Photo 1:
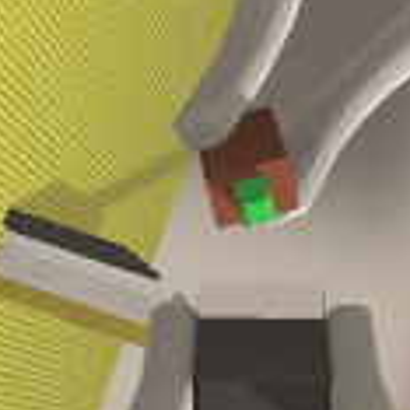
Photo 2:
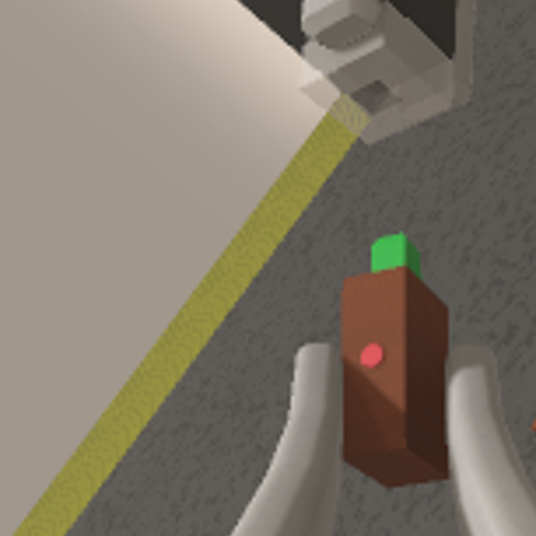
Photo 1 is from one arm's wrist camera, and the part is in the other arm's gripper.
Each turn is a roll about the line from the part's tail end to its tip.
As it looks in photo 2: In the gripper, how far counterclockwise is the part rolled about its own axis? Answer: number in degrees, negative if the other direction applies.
26
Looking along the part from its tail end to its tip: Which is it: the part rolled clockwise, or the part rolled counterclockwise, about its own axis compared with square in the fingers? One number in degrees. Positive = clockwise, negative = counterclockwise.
-26
